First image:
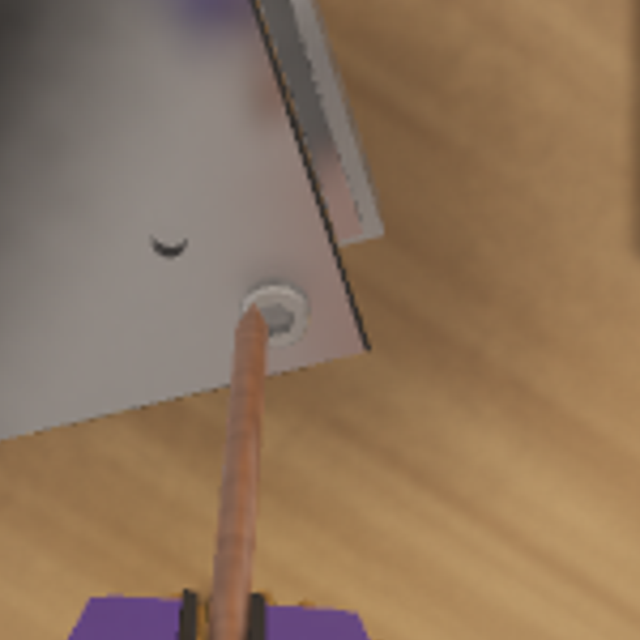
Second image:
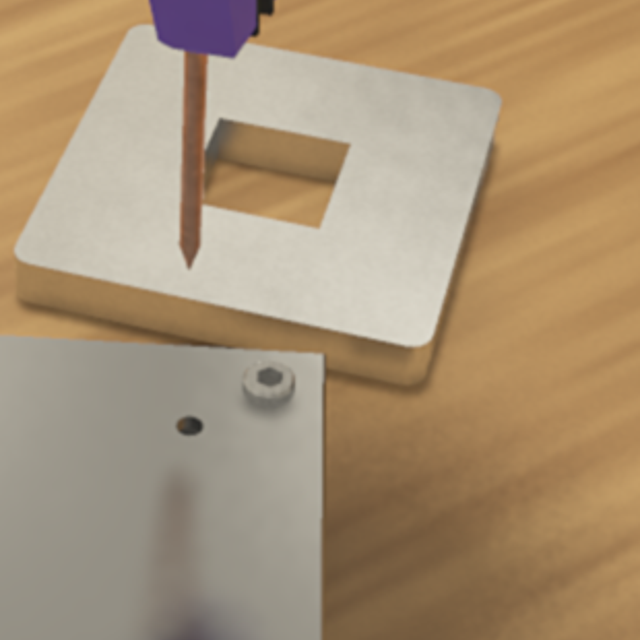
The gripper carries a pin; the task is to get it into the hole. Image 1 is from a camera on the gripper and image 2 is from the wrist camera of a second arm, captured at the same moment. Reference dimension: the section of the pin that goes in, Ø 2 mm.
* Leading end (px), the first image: (254, 305)
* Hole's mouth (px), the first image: (168, 241)
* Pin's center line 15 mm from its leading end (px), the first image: (243, 444)
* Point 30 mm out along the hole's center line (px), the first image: (131, 503)
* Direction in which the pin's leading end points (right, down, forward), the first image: [0.09, -0.39, 0.92]
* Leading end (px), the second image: (189, 268)
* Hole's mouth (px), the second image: (189, 426)
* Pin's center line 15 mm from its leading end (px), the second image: (193, 138)
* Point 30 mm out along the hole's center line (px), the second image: (202, 174)
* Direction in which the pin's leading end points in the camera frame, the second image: [0.01, 0.68, 0.73]
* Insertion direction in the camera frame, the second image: [0.00, 0.69, 0.73]
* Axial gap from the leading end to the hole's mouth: 13.5 mm
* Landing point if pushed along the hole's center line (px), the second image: (184, 374)
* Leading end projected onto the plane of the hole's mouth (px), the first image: (258, 206)
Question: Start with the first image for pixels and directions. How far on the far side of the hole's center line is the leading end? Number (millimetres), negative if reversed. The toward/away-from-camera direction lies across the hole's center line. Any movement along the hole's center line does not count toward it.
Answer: -3.4
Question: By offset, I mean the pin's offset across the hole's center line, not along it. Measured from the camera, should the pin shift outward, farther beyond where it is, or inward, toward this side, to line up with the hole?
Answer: Outward
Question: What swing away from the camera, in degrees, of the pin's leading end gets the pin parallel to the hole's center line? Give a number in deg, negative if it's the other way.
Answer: -0.2
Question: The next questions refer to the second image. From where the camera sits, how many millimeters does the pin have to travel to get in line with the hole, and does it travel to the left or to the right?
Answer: 0.7 mm, to the right
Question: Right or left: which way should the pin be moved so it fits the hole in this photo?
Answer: right
